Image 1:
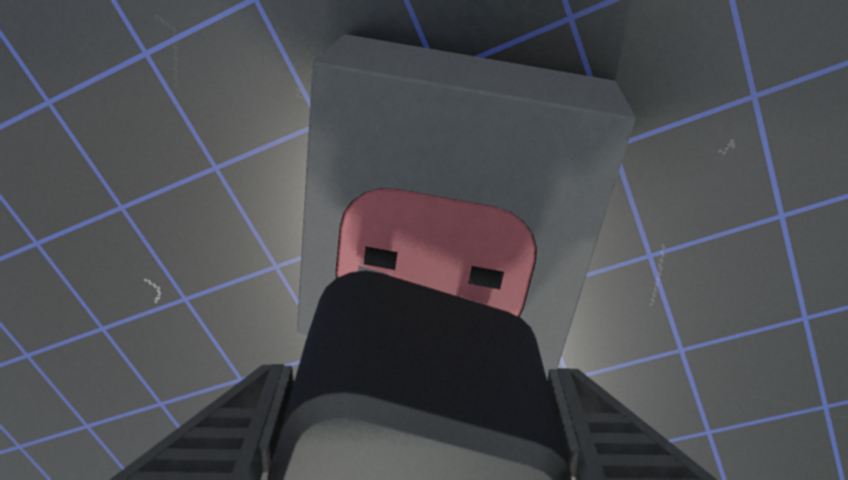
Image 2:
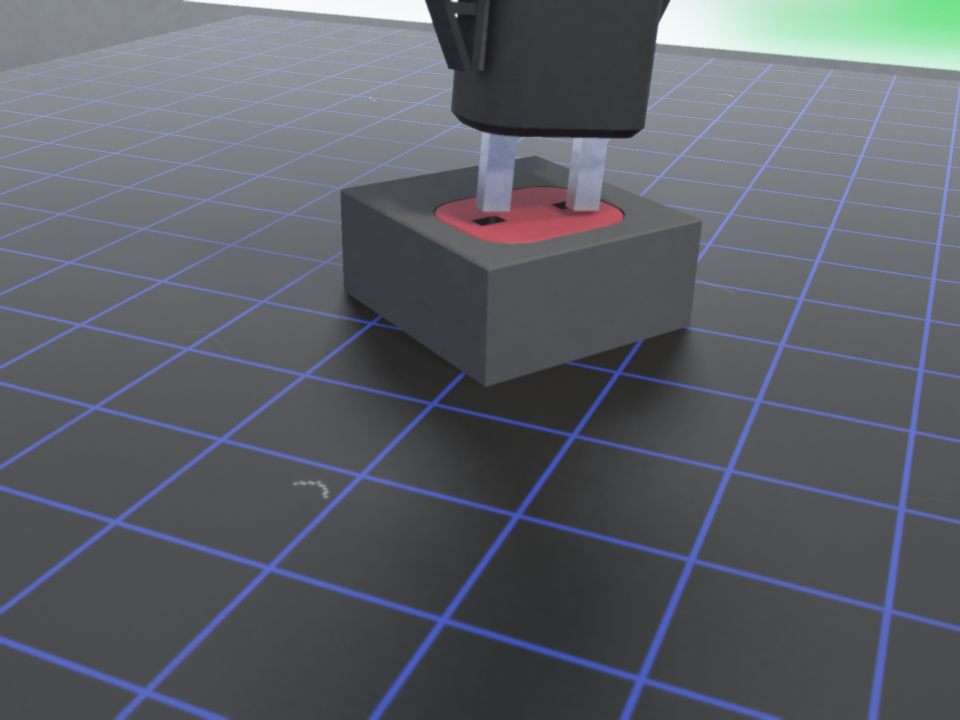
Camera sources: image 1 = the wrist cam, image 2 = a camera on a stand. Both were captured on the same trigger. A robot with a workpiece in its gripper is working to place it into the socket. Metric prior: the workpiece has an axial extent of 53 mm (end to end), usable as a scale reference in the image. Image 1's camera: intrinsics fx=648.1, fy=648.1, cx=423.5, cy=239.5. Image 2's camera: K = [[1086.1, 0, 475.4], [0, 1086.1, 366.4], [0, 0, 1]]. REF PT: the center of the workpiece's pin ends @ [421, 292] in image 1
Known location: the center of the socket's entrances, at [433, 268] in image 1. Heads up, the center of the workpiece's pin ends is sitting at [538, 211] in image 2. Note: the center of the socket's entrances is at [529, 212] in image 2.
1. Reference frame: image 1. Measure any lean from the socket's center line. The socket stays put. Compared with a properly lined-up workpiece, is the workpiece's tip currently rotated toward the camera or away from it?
The tip is rotated 3° away from the camera.
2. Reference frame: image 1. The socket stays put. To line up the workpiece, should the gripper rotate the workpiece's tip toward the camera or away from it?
Rotate the tip 3° toward the camera.
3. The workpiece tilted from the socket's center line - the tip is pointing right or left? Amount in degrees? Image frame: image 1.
left, 6 degrees
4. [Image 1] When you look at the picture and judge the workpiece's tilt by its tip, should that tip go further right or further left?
The tip should go further right.
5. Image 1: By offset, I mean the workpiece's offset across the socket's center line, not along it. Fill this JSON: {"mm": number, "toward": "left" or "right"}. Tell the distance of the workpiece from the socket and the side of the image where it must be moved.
{"mm": 1.3, "toward": "right"}
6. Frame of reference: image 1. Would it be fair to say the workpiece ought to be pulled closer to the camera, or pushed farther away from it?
pulled
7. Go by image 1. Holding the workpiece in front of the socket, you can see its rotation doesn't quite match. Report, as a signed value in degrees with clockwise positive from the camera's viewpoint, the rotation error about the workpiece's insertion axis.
+11 degrees
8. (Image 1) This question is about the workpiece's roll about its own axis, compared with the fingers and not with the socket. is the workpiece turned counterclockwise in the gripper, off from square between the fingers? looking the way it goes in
no
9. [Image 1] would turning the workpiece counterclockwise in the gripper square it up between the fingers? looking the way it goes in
yes
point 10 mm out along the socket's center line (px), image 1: [427, 294]
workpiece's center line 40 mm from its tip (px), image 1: [419, 430]
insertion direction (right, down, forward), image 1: [0.12, -0.47, 0.88]
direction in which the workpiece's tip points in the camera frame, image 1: [0.00, -0.45, 0.89]
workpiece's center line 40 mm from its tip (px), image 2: [558, 20]
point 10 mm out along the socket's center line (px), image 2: [531, 168]
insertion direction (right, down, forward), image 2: [-0.02, 0.90, 0.44]
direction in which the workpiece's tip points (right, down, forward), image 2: [-0.09, 0.93, 0.36]
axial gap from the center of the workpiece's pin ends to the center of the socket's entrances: 2.0 mm
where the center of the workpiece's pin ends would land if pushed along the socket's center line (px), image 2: [537, 219]
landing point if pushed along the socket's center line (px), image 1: [422, 286]
